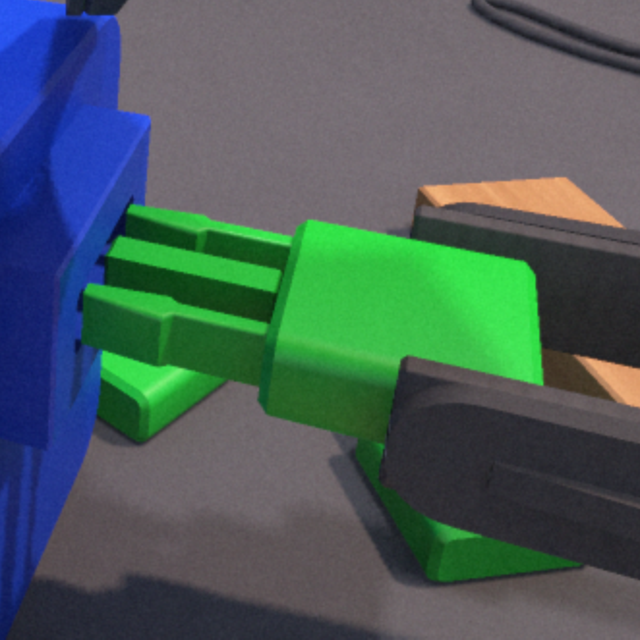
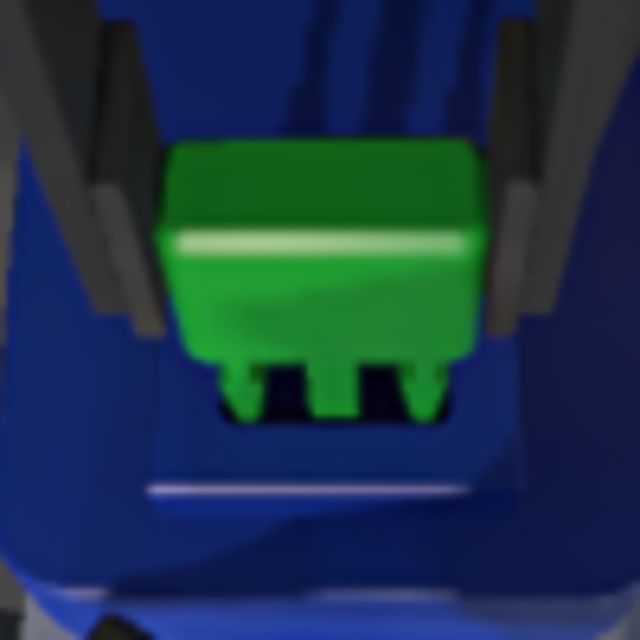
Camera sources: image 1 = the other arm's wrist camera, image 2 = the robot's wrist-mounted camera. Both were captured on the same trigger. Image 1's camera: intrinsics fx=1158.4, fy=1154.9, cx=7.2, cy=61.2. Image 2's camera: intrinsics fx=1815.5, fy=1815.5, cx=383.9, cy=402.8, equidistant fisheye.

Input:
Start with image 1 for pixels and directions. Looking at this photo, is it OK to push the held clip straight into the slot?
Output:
Yes. It's lined up and straight, so push it straight in.
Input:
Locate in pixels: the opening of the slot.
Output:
x=106, y=270
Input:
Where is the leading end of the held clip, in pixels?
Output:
x=107, y=270
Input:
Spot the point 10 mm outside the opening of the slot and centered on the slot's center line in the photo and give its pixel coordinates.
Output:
x=202, y=291
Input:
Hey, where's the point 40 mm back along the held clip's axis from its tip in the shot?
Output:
x=526, y=363
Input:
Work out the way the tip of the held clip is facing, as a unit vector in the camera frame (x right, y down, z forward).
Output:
[-0.94, -0.16, 0.31]
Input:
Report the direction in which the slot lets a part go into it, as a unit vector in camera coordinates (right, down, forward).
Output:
[-0.94, -0.16, 0.31]
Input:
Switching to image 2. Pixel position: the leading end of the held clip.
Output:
x=335, y=385
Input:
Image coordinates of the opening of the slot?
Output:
x=335, y=385
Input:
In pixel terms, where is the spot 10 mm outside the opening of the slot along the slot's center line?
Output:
x=332, y=345
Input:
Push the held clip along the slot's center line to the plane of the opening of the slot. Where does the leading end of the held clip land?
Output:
x=335, y=385
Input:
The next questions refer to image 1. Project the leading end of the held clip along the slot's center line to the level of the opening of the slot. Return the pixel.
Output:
x=106, y=270
